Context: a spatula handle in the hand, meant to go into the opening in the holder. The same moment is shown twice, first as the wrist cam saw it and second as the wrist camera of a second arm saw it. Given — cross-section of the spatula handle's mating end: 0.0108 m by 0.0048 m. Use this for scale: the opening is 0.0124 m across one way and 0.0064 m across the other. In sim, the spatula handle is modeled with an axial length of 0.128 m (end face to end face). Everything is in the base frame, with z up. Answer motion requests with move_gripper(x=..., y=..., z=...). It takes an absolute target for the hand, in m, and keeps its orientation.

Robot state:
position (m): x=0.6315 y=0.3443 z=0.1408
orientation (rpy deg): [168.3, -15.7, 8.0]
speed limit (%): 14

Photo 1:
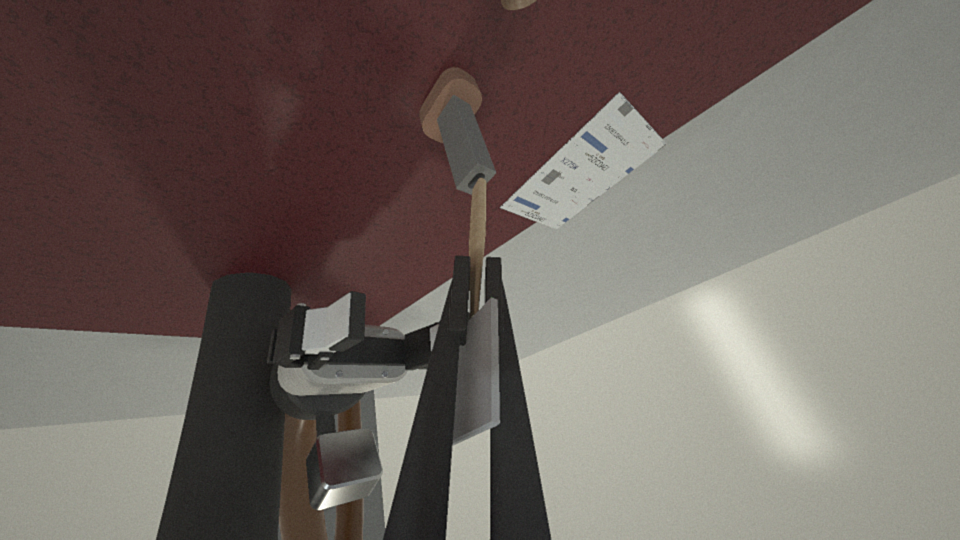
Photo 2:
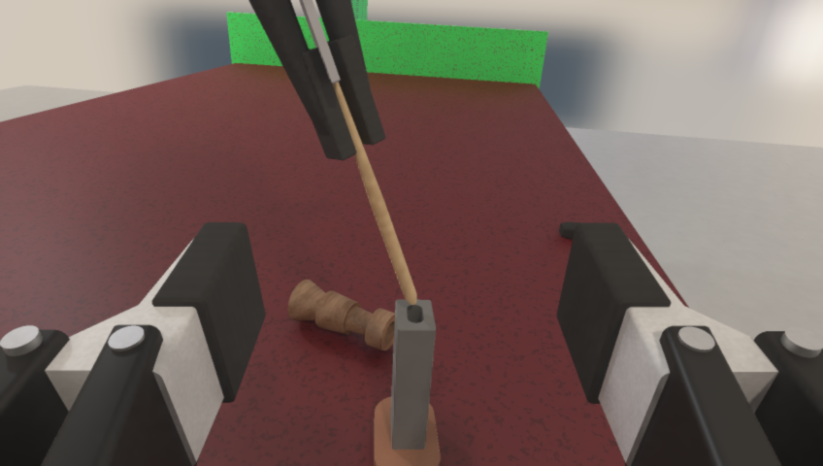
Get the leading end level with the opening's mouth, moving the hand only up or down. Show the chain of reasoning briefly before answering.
Now at x=0.6315 y=0.3443 z=0.1408
Move by x=0.0000 y=0.0000 z=-0.0044
x: 0.6315 + 0.0000 = 0.6315
y: 0.3443 + 0.0000 = 0.3443
z: 0.1408 - 0.0044 = 0.1364
Final answer: move_gripper(x=0.6315, y=0.3443, z=0.1364)
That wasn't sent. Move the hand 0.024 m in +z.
move_gripper(x=0.6315, y=0.3443, z=0.1648)
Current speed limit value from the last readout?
14%
